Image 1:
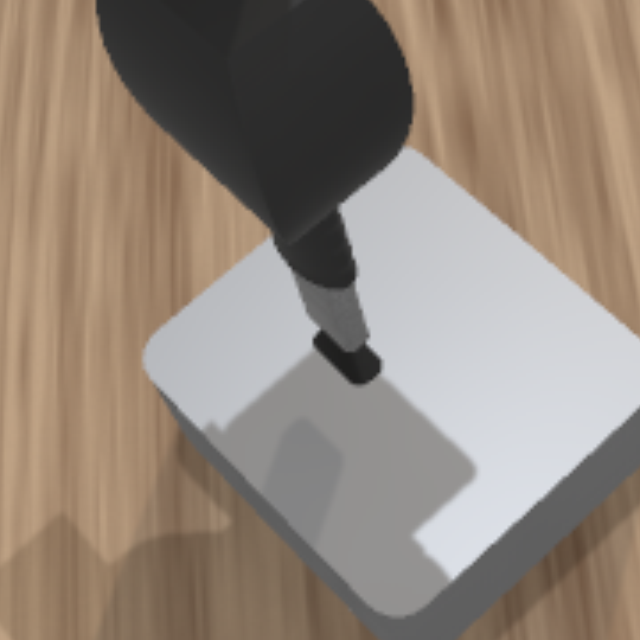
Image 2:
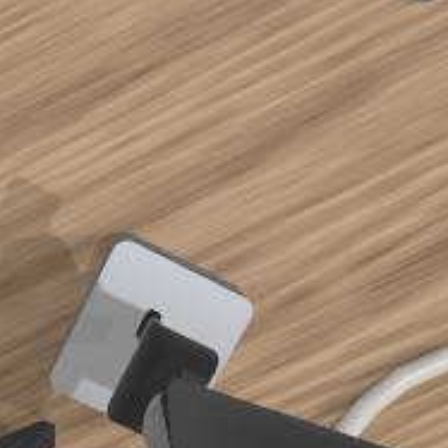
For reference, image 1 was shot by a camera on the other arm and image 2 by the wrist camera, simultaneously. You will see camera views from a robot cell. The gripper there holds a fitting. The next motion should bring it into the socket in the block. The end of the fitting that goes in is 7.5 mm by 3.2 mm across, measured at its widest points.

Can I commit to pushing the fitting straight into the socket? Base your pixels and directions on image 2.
Yes. It's lined up and straight, so slide it straight in.
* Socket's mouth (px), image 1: [347, 353]
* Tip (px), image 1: [338, 324]
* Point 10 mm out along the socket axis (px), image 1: [332, 306]
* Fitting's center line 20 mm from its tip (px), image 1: [303, 218]
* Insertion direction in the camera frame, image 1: [0.03, 0.41, 0.91]
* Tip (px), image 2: [150, 331]
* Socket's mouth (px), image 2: [148, 325]
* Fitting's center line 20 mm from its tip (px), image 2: [155, 353]
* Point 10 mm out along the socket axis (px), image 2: [150, 335]
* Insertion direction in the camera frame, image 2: [-0.02, -0.29, 0.96]
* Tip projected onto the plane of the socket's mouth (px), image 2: [148, 325]
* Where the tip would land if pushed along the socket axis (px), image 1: [347, 353]
